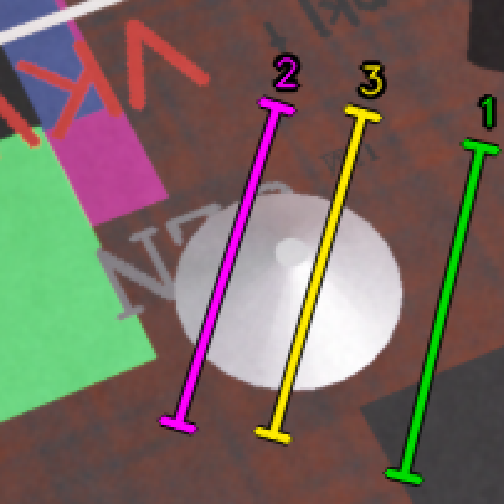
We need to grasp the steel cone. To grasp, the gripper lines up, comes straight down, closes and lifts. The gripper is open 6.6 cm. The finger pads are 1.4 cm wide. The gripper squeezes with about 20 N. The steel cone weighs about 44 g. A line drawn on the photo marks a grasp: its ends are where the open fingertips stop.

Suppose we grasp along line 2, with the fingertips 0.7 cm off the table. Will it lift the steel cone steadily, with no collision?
No.
